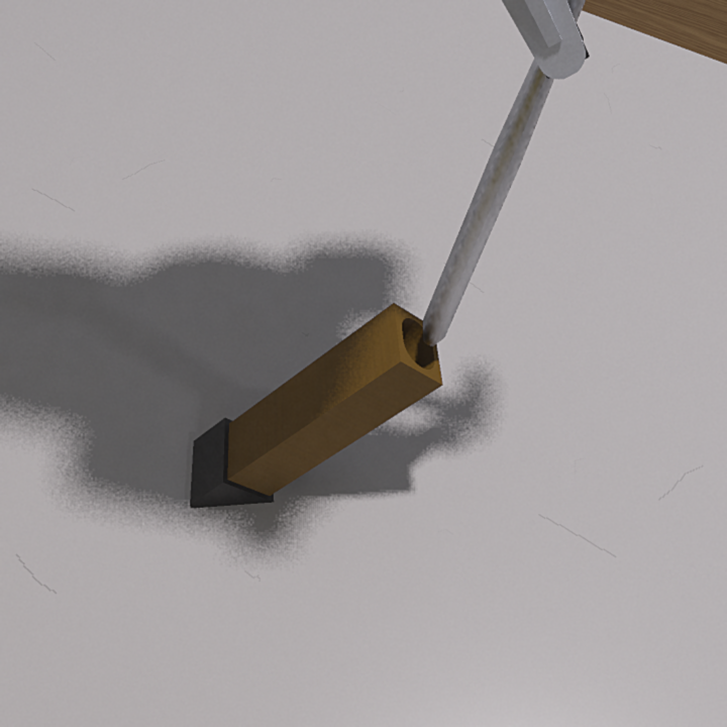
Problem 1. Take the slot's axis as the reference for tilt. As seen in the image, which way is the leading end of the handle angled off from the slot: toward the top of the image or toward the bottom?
bottom
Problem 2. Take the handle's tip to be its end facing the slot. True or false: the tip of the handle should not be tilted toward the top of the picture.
False
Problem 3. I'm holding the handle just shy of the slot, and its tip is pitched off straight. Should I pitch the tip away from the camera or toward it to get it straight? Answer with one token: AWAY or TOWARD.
TOWARD
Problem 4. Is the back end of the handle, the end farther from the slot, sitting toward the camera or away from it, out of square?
Toward the camera
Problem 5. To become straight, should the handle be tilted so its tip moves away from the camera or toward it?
It should be tilted so its tip moves toward the camera.
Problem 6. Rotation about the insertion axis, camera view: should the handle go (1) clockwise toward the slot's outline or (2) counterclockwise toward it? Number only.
2
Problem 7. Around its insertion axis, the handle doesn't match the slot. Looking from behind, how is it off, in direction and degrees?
Clockwise by 12°
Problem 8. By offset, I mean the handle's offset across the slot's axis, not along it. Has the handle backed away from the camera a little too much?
Yes
